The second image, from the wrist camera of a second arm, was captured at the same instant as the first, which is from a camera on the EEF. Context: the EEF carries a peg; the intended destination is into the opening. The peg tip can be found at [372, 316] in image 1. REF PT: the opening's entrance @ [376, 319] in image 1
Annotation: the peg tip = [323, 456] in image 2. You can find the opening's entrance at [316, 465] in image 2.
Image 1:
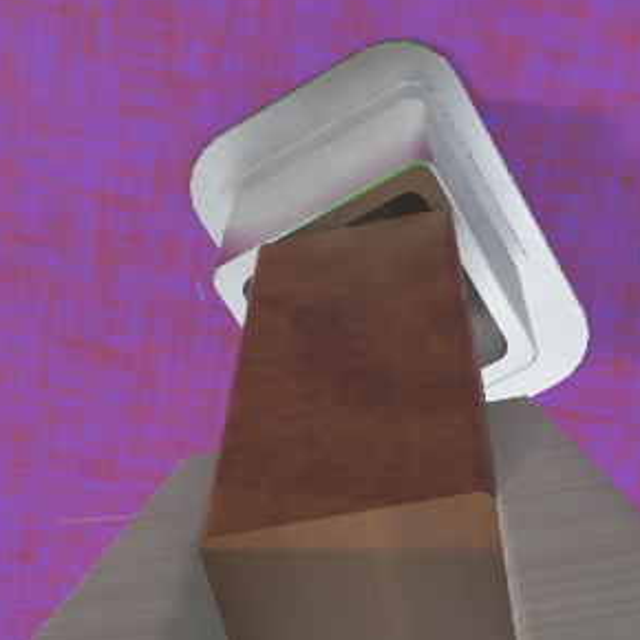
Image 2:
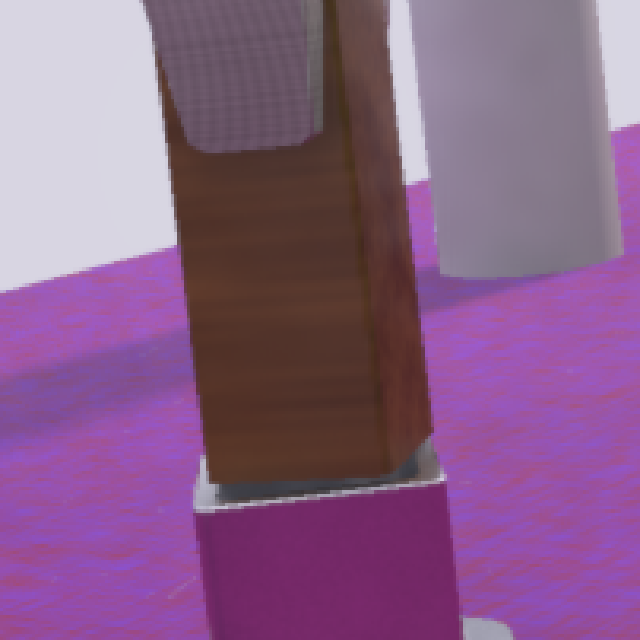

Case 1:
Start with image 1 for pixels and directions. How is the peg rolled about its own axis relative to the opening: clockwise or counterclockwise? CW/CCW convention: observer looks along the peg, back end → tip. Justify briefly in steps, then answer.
Across its tip, its midline runs from [278, 333] to [468, 298]
Matched to the opening, that would run from [290, 359] to [458, 271]
So it's rolled about 18° clockwise
Final answer: Clockwise
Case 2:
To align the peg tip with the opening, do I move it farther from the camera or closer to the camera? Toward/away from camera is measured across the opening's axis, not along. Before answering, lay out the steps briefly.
Image 1: tip at [372, 316], opening at [376, 319]
Image 2: tip at [323, 456], opening at [316, 465]
Let g be the gap along the axis, d the offset away from image 1's camera, and s the offset to the right in image 1
s ≈ -0.6 mm
In image 1 it looks -0.4 mm out along the axis: 0.43 g + 0.91 d = -0.4
In image 2 it looks 1.2 mm out along the axis: 0.97 g + 0.11 d - 0.19 s = 1.2
Solving: g = 1.2 mm, d = -1.0 mm
Final answer: Farther
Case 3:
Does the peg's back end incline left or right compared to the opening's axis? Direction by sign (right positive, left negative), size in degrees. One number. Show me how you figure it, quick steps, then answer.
Tip at [372, 316]
50 mm back along its center line: [373, 521]
If it were straight, that would be at [373, 521]
The difference has a component of 0.0 px left
At about 9.65 px/mm, that's 0.0 / 9.65 = 0.0 mm
Its back end leans asin(0.0 / 50) = 0° that way
Final answer: 0
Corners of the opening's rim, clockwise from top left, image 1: [235, 284], [417, 185], [514, 353], [340, 439]
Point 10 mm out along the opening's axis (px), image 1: [377, 351]
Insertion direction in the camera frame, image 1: [0.00, -0.50, 0.86]
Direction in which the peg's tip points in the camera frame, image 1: [0.00, -0.50, 0.86]
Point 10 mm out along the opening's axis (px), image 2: [307, 396]
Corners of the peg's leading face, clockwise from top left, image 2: [205, 484], [264, 438], [436, 429], [389, 476]
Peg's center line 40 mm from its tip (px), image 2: [289, 175]
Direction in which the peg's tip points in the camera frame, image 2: [0.12, 0.99, 0.09]
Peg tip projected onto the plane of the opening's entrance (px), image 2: [324, 464]
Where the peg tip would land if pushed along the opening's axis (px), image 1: [372, 312]
